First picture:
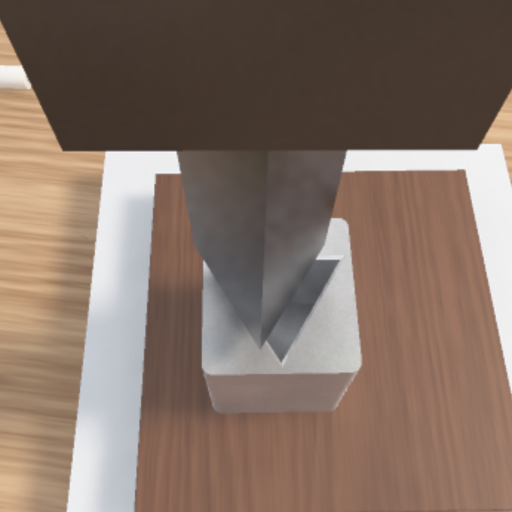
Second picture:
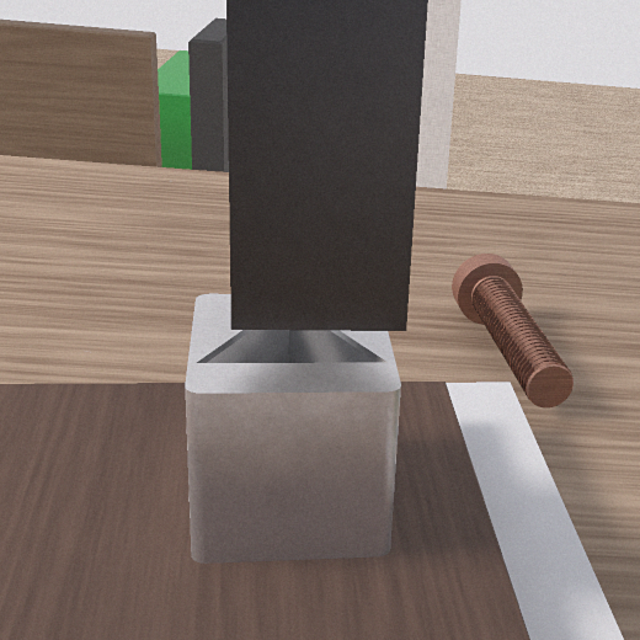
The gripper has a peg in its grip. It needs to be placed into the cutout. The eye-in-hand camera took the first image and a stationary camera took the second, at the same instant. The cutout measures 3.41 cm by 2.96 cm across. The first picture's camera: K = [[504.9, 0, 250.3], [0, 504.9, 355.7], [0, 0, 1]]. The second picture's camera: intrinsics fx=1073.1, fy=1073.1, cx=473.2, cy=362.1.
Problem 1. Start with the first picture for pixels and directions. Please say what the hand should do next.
Shift the peg 5 mm to the right. Then guide it straight in.
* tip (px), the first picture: [259, 278]
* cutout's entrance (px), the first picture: [278, 291]
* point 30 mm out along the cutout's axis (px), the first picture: [285, 222]
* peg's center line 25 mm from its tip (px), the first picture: [261, 217]
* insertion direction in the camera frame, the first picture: [0.00, 0.35, 0.94]
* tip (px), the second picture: [318, 309]
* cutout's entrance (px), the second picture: [292, 339]
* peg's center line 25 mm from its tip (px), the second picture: [321, 190]
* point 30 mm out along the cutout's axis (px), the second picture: [293, 197]
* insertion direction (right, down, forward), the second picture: [-0.09, 0.89, 0.44]
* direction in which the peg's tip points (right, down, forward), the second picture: [-0.09, 0.89, 0.44]
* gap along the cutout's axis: 7 mm
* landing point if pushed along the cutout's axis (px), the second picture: [317, 339]
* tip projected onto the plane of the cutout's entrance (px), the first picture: [259, 290]
